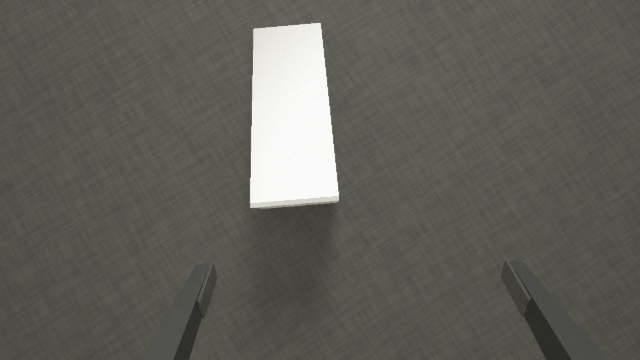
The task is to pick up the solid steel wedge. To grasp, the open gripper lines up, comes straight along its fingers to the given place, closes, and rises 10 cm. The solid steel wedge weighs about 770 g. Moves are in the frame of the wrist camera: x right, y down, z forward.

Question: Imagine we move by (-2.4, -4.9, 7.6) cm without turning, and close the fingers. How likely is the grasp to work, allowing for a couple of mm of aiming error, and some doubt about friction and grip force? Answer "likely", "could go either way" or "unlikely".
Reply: likely

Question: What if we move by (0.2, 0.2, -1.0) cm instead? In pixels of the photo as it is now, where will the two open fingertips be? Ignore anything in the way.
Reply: (214, 284) and (526, 282)
